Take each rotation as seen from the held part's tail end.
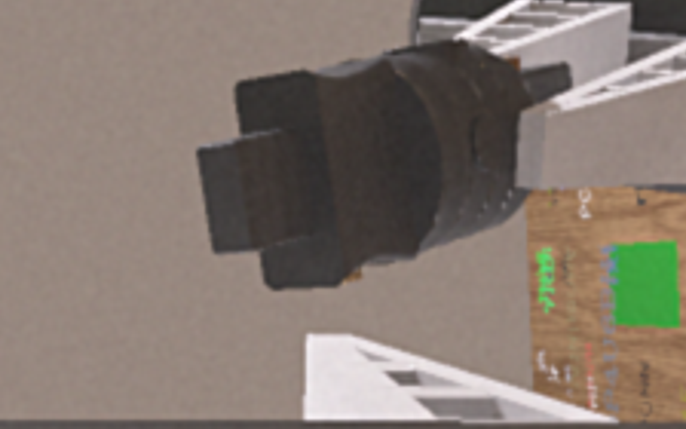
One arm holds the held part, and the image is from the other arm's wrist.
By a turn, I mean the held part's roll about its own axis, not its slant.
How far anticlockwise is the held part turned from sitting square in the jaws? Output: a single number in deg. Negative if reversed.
-13

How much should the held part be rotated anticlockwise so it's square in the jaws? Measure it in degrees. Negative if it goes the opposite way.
13
